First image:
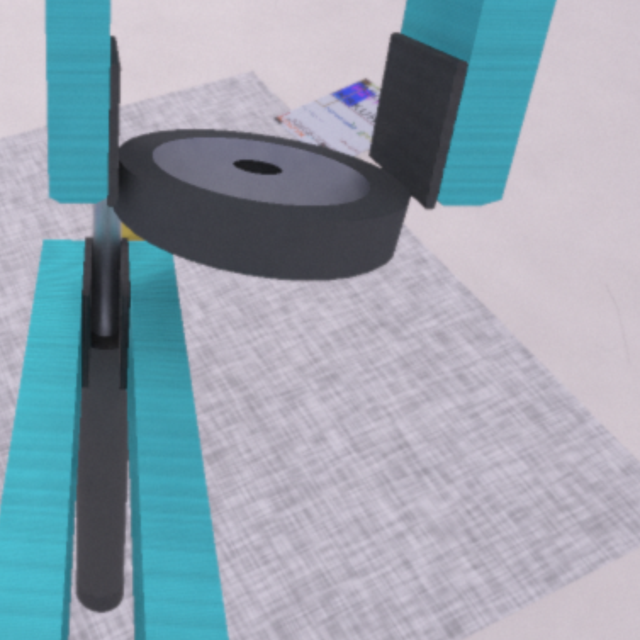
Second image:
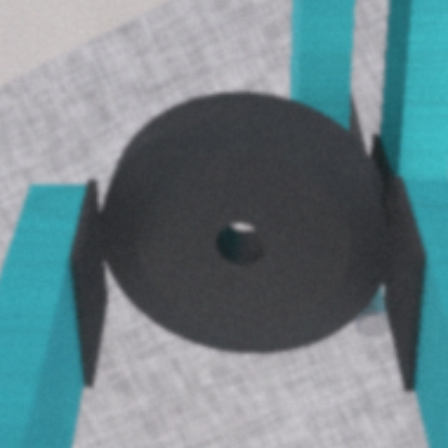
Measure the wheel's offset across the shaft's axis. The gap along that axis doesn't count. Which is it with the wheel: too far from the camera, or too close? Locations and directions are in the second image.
Too close to the camera, 29 mm.

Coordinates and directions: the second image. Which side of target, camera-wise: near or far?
Near.

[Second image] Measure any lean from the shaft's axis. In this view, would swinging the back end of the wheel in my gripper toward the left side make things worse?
Yes

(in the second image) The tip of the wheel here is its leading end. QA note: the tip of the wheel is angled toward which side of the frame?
Right

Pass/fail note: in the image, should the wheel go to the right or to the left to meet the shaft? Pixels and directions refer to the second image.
To the right

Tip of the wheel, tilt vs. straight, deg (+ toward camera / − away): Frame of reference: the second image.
1.6°

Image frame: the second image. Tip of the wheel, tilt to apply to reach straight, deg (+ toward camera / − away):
-1.6°

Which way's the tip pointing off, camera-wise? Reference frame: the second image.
Toward the camera.
